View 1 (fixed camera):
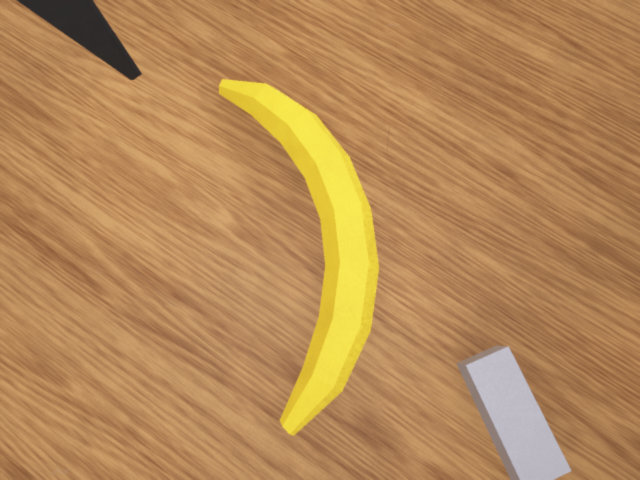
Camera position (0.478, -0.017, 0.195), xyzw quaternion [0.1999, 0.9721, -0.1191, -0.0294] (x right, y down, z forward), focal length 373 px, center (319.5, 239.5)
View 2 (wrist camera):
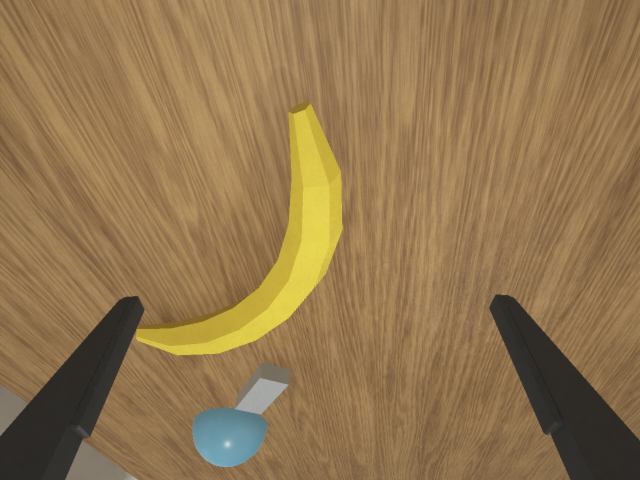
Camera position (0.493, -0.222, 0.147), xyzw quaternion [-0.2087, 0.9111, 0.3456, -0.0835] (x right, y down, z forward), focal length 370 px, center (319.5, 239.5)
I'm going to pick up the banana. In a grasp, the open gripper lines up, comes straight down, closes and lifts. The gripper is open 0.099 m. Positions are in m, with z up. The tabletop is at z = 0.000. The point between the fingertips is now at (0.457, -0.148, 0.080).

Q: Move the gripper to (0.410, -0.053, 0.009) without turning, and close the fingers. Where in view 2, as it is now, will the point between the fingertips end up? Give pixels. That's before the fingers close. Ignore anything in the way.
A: (318, 319)

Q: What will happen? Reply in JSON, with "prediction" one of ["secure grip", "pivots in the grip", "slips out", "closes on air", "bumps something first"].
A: {"prediction": "bumps something first"}

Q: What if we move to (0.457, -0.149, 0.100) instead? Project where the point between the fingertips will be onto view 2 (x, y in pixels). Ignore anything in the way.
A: (320, 364)

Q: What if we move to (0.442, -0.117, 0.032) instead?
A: (316, 263)

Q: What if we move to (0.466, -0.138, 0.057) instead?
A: (279, 257)

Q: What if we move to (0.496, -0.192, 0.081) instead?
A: (227, 102)

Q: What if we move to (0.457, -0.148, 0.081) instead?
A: (317, 304)

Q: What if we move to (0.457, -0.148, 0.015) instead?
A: (317, 177)

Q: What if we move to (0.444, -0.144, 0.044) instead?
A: (342, 239)

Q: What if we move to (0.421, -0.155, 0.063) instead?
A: (423, 278)
